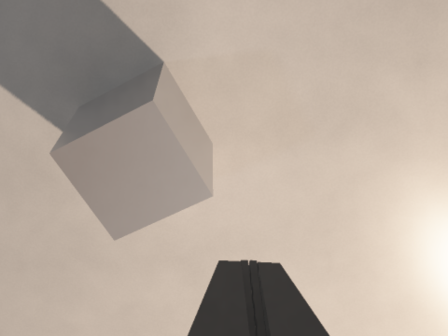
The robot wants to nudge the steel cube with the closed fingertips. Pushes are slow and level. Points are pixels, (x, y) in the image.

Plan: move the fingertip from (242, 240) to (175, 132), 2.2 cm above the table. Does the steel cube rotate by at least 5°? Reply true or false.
true
